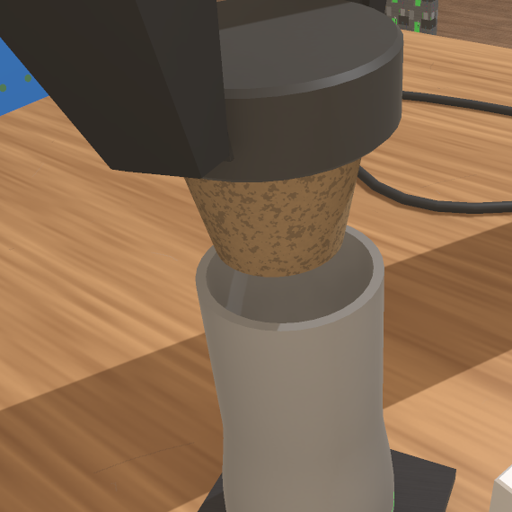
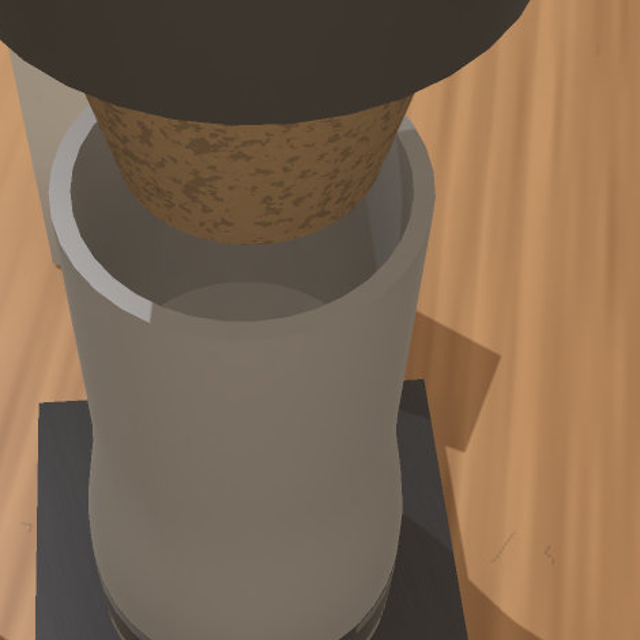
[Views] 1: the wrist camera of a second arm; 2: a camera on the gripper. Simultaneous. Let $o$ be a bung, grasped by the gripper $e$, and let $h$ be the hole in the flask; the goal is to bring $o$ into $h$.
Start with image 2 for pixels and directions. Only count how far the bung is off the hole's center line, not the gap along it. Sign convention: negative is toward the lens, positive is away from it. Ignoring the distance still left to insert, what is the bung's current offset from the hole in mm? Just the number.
-1
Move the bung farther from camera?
Yes
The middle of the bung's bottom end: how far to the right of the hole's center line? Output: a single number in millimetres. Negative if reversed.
+1
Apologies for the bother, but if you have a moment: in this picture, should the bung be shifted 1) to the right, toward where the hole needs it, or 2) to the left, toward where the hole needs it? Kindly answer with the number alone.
2
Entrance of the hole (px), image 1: (289, 267)
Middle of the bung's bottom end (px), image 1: (279, 237)
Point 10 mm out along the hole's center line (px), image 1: (286, 226)
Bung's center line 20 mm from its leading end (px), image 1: (270, 146)
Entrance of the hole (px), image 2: (242, 181)
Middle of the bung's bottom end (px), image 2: (249, 139)
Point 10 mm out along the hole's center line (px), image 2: (241, 110)
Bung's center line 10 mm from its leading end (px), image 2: (249, 61)
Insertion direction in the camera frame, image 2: [-0.01, 0.54, 0.84]
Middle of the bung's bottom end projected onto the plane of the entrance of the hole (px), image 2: (249, 191)
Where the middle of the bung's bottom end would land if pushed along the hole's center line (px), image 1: (282, 267)
